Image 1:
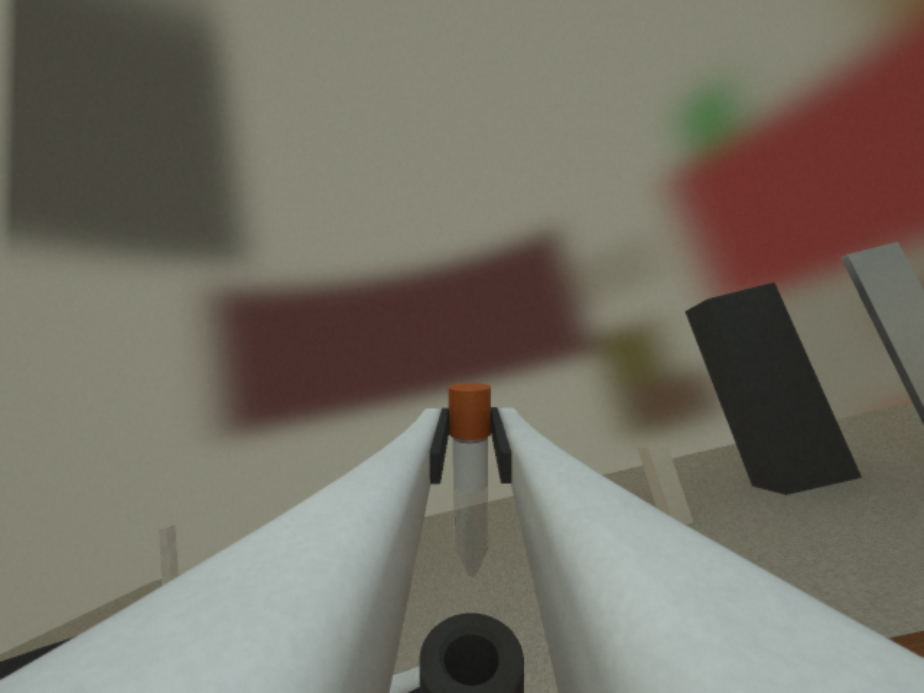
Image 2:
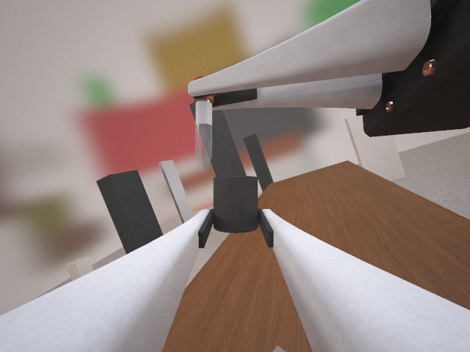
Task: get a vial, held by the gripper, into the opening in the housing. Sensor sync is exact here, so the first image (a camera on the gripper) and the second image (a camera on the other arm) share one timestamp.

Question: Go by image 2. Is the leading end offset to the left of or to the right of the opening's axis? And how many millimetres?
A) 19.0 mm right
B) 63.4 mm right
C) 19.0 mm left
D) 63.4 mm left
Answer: C
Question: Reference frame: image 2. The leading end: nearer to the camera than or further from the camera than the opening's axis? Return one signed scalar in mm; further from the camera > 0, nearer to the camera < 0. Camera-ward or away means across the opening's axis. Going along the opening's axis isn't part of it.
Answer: 9.7
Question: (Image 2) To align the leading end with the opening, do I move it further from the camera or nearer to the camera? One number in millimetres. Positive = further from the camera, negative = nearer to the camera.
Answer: -9.7
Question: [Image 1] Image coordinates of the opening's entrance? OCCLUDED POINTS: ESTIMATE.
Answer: (471, 653)
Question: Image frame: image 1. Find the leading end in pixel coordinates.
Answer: (471, 573)
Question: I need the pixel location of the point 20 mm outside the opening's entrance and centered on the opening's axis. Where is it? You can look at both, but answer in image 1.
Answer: (470, 576)
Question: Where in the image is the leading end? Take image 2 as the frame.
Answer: (203, 170)
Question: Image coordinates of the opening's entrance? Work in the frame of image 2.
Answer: (235, 177)
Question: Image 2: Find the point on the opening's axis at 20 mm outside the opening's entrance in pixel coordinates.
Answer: (235, 143)
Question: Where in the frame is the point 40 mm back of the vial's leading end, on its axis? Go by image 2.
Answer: (203, 108)
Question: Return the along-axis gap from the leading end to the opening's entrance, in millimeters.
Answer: 4.9 mm
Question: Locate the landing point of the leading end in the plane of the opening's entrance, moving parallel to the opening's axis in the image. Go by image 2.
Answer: (203, 178)
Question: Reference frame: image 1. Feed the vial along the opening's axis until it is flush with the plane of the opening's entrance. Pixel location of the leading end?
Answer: (472, 589)
